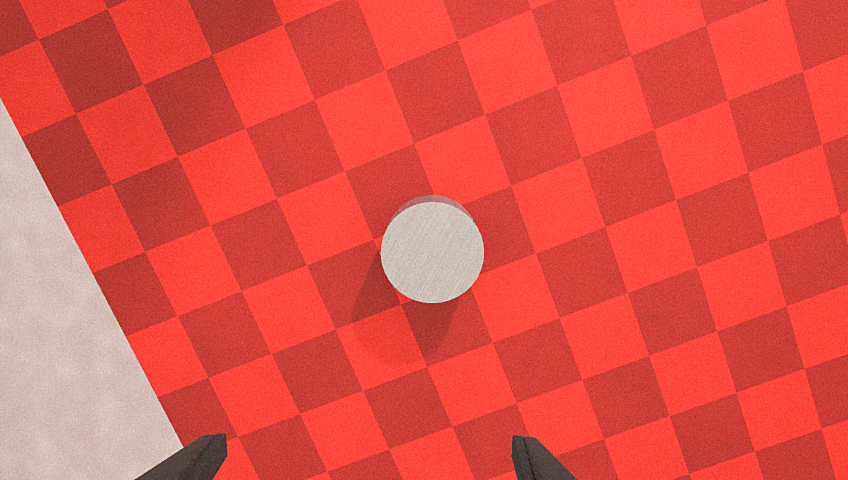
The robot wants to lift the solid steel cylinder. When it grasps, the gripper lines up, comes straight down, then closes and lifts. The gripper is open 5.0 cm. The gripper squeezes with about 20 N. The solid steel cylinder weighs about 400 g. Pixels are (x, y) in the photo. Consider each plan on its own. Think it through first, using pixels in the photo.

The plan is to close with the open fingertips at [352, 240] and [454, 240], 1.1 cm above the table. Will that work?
Way in: a finger hits the solid steel cylinder at [457, 244].
Answer: No.

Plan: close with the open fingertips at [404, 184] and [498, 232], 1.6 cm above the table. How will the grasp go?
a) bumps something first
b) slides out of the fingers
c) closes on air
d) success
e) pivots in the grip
Way in: clear.
The fingers overlap it by 1.4 cm from their tips.
They meet a corner or a slope.
That's too steep for friction to hold.
Answer: b
